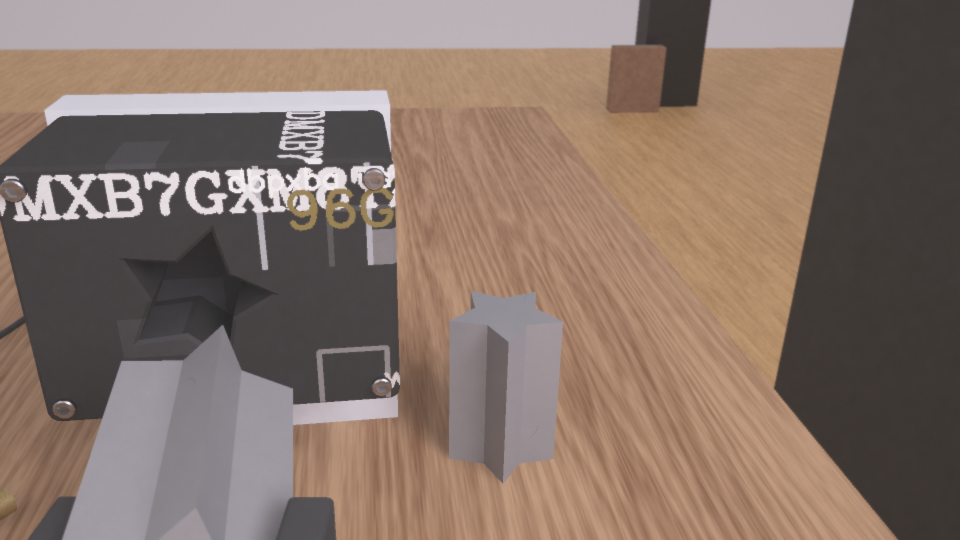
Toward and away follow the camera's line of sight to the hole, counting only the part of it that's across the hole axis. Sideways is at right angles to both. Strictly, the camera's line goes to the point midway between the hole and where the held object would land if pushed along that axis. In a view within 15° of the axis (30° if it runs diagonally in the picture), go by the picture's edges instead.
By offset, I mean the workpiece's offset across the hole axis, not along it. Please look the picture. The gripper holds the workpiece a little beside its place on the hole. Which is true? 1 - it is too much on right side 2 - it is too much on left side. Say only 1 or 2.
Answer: 1
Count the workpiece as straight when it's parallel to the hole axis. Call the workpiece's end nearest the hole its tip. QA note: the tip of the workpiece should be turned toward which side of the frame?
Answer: Right
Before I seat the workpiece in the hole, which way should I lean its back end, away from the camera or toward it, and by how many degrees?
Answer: Toward the camera, by 2 degrees.
